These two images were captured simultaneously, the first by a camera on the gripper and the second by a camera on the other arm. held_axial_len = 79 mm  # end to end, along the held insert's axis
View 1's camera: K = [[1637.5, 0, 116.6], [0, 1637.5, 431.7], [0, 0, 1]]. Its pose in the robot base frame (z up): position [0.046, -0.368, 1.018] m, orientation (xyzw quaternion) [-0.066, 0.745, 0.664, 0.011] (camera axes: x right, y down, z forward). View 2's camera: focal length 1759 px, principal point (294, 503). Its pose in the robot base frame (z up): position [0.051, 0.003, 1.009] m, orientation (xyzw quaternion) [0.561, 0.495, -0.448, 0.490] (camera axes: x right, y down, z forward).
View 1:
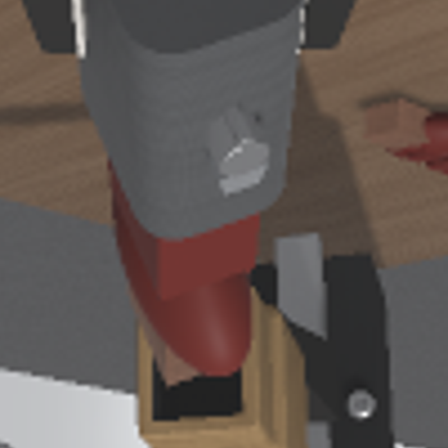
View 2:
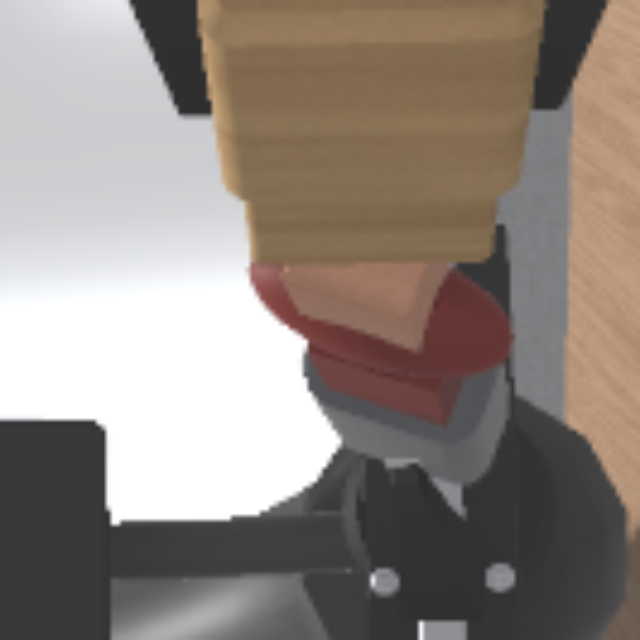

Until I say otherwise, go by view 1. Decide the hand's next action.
Swing the held insert's tail end 12.9° left and 6.0° down in the image, pivoting on its tip. Roll it 21.4° clockwise, as seen from its tail end. Shift the held insert 2 mm left and 1 mm up in the image. Then push it straight in.
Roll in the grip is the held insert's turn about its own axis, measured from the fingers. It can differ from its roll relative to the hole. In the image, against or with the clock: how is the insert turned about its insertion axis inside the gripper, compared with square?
against the clock
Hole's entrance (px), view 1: (196, 360)
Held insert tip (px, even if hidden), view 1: (182, 331)
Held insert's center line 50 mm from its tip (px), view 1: (181, 120)
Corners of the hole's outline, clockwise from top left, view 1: (155, 312), (235, 304), (238, 410), (157, 417)
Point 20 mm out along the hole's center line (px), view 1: (161, 313)
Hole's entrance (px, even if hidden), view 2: (370, 181)
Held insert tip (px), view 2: (360, 253)
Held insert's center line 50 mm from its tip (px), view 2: (403, 369)
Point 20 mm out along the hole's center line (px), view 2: (370, 290)
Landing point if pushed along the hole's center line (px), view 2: (359, 167)
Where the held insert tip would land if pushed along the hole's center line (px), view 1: (207, 366)
